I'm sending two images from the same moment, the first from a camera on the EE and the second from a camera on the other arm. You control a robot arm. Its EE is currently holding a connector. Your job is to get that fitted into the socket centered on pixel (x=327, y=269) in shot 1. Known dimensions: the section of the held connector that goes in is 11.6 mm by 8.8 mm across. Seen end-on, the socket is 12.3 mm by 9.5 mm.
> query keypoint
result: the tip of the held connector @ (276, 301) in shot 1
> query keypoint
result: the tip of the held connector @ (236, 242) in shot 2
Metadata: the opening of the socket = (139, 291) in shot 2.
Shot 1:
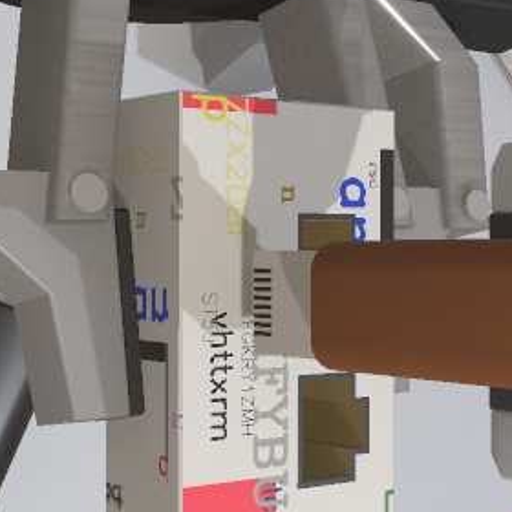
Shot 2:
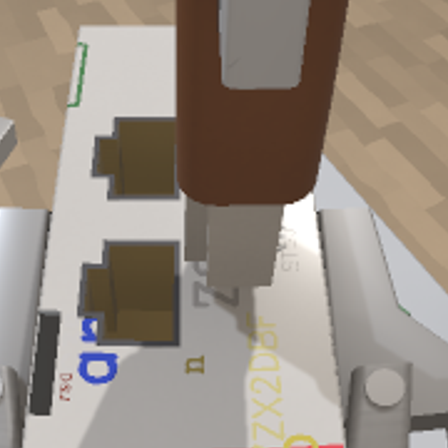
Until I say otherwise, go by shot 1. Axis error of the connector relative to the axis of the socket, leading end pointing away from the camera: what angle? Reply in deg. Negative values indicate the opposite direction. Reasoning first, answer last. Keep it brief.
Leading end at (276, 301)
30 mm back along its center line: (448, 308)
If it were straight, that would be at (448, 310)
The difference has a component of 0.7 px closer to the camera
At about 7.65 px/mm, that's 0.7 / 7.65 = 0.1 mm
Its tail end leans asin(0.1 / 30) = 0° that way
Final answer: 0

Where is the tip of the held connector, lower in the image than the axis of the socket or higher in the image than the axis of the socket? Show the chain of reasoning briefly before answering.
Leading end at (276, 301), socket at (327, 269)
Gap along the axis ≈ 4.4 mm
Pushed straight in, it lands at (255, 300)
Its miss has a component of 33.0 px down in the image
Scale that way ≈ 8.37 px/mm
Offset = 33.0 / 8.37 = 3.9 mm
Final answer: lower

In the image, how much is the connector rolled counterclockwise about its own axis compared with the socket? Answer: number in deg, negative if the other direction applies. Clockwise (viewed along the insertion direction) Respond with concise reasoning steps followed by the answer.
Across its leading end, its midline runs from (276, 250) to (276, 351)
Matched to the socket, that would run from (276, 250) to (276, 351)
So it's rolled about 0°
Final answer: 0

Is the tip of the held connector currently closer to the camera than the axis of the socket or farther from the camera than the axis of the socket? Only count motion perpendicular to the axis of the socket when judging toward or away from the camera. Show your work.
Shot 1: leading end at (276, 301), socket at (327, 269)
Shot 2: leading end at (236, 242), socket at (139, 291)
Let g be the gap along the axis, d the offset away from shot 1's camera, and s the offset downward in shot 1
s ≈ 4.0 mm
In shot 1 it looks -5.7 mm out along the axis: 0.59 g + 0.81 d - 0.02 s = -5.7
In shot 2 it looks 10.6 mm across the axis (right is positive): -0.99 d + 0.15 s = 10.6
Solving: g = 4.3 mm, d = -10.1 mm
Final answer: closer
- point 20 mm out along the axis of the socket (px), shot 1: (433, 271)
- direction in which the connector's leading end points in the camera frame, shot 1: [-0.66, 0.00, 0.75]
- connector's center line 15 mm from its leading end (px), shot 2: (244, 151)
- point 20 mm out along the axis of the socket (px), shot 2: (130, 175)
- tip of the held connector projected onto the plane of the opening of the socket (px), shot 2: (234, 264)
